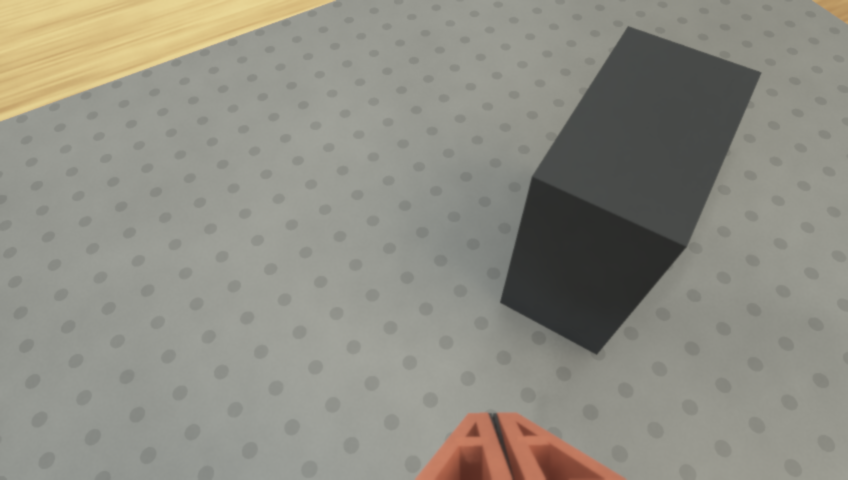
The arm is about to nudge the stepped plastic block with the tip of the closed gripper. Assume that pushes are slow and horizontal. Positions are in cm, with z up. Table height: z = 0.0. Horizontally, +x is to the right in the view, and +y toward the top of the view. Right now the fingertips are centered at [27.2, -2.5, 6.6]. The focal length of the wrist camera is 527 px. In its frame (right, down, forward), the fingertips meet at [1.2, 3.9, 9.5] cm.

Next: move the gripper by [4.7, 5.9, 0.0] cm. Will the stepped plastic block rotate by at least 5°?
Yes

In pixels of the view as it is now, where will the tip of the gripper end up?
[678, 185]

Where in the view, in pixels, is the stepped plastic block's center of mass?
[619, 190]

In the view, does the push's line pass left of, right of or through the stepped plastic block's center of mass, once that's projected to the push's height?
Right of it
